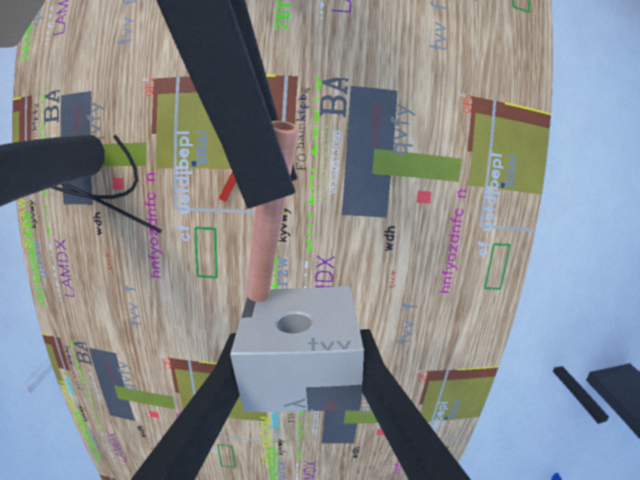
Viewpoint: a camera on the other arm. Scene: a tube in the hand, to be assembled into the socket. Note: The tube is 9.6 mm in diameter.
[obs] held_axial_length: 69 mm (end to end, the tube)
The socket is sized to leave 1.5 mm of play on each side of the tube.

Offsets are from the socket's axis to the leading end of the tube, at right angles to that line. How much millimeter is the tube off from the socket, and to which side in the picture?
13 mm to the left

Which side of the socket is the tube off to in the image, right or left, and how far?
Left, 13 mm

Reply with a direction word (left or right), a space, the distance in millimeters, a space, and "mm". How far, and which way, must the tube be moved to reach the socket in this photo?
right 13 mm

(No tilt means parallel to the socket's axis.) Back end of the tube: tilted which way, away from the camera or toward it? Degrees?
Toward the camera, 18°

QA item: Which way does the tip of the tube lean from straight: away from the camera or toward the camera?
The tip leans 18° away from the camera.

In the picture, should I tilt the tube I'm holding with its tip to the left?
No

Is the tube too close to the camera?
No.

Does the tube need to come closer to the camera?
Yes.
